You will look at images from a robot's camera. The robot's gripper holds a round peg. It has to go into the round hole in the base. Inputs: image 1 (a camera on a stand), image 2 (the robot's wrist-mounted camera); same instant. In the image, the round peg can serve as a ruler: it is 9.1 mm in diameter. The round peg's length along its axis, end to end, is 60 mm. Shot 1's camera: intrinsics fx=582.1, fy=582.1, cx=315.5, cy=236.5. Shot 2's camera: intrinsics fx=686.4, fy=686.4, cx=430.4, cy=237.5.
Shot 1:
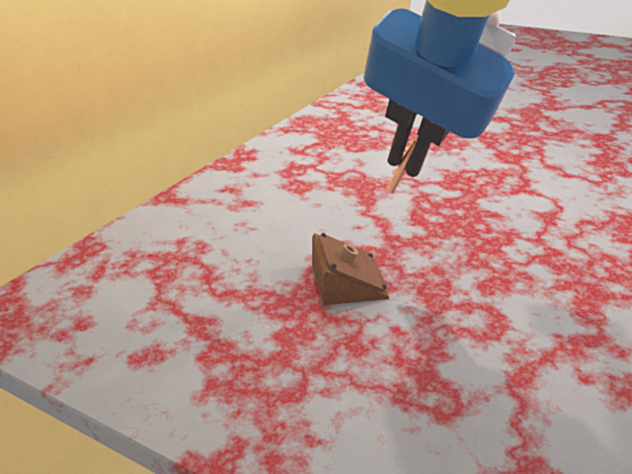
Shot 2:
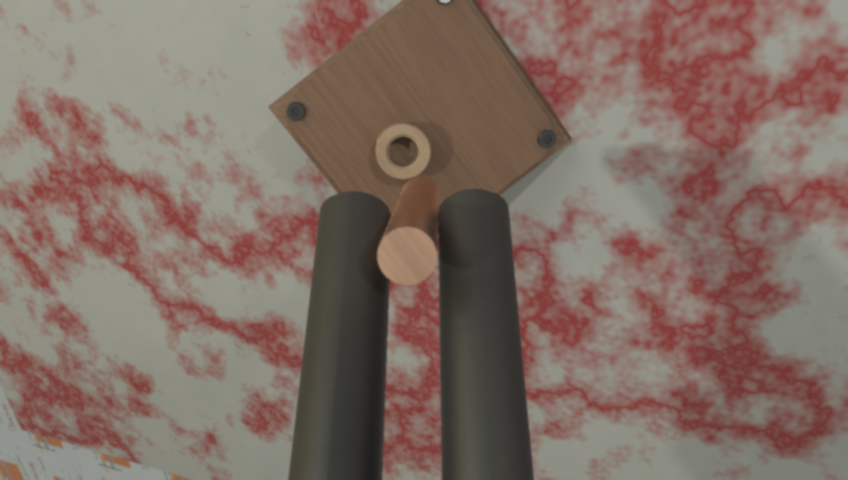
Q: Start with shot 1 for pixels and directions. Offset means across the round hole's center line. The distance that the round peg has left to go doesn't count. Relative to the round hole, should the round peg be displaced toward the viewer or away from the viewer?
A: Away from the viewer
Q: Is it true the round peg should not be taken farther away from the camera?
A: No
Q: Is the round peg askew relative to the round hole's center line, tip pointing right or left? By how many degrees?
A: right, 6 degrees
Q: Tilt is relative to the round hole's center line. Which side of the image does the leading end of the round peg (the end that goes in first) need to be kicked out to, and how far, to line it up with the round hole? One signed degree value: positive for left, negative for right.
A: 6°
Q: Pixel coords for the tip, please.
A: [389, 191]
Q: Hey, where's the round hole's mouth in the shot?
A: [351, 248]
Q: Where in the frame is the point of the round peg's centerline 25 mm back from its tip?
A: [400, 170]
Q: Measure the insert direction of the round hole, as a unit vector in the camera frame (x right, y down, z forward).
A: [-0.50, 0.78, 0.38]
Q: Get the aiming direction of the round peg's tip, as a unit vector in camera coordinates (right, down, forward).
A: [-0.41, 0.83, 0.36]
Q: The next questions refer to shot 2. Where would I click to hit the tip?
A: [420, 195]
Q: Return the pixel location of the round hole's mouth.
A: [403, 152]
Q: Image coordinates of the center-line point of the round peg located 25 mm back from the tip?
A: [416, 214]
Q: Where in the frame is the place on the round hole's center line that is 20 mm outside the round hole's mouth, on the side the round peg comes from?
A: [406, 157]
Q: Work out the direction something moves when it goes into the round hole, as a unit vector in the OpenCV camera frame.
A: [-0.09, -0.21, 0.97]
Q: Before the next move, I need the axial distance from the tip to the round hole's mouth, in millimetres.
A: 80 mm
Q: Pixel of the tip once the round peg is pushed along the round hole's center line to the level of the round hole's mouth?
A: [403, 162]
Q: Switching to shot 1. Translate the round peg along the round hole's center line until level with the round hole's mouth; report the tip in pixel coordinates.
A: [350, 249]
